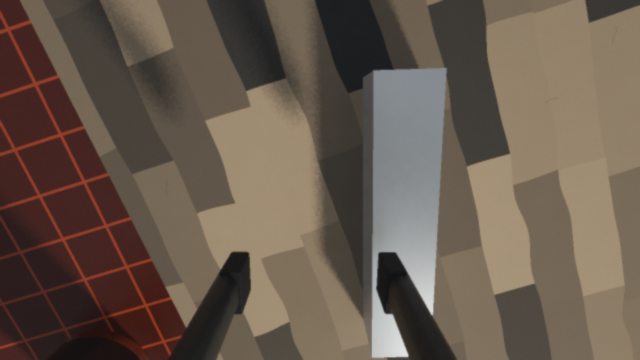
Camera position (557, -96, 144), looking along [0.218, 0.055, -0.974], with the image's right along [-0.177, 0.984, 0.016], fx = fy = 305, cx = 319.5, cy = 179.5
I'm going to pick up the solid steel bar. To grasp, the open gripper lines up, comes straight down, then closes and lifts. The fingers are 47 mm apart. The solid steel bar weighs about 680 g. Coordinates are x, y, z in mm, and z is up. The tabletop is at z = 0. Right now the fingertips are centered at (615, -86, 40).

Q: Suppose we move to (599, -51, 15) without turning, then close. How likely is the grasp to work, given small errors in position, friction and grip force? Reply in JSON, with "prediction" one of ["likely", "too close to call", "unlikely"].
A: {"prediction": "likely"}
